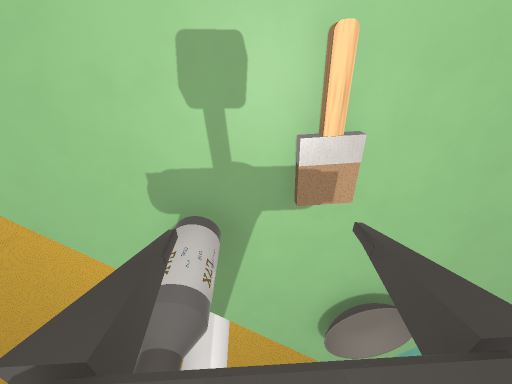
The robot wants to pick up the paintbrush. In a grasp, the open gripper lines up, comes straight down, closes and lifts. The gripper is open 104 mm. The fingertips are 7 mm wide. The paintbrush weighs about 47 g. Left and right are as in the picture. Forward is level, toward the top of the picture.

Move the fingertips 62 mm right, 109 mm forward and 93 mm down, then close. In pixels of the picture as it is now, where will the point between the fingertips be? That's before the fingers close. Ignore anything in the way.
[342, 29]

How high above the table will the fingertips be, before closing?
3 mm

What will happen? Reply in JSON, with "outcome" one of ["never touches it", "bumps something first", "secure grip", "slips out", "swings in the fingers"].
{"outcome": "secure grip"}

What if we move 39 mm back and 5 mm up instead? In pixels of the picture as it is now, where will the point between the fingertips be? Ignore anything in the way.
[265, 280]

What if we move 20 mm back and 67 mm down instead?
[258, 199]

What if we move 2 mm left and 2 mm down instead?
[262, 227]

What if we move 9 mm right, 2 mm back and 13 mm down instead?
[278, 218]

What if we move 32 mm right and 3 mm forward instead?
[321, 223]

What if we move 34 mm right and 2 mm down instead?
[322, 225]

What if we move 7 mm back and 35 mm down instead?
[262, 207]

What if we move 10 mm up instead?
[268, 240]
